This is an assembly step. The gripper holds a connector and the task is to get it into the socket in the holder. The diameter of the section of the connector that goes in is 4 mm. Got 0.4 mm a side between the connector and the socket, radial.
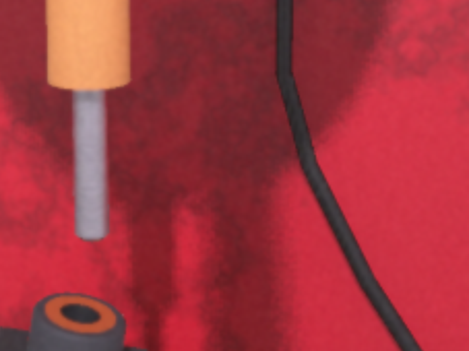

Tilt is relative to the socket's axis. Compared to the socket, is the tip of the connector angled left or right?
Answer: Right.
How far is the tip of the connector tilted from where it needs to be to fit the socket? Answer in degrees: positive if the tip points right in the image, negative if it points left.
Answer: +9.8°
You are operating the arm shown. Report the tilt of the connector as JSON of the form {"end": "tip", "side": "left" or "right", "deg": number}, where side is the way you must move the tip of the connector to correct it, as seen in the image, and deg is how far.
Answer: {"end": "tip", "side": "left", "deg": 9.8}
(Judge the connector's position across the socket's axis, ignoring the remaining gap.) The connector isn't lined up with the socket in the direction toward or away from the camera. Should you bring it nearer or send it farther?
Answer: Nearer
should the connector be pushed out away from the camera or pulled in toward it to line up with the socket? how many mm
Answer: pulled in toward the camera, 0.7 mm
